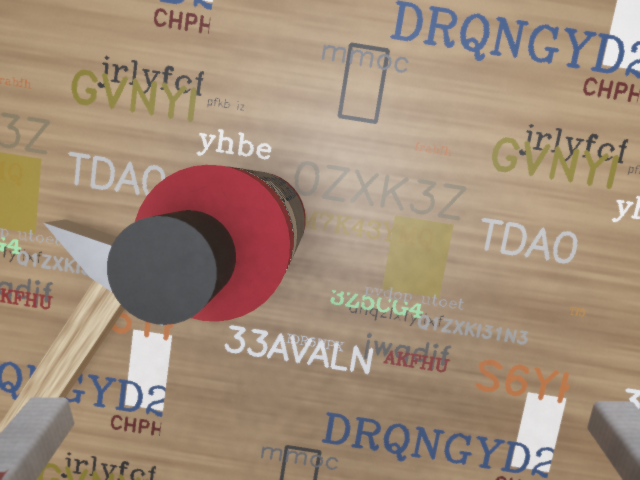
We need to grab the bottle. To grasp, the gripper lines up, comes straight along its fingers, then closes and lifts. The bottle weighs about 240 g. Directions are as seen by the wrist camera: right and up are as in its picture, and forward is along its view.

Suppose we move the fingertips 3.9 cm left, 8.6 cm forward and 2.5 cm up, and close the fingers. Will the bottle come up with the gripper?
Yes
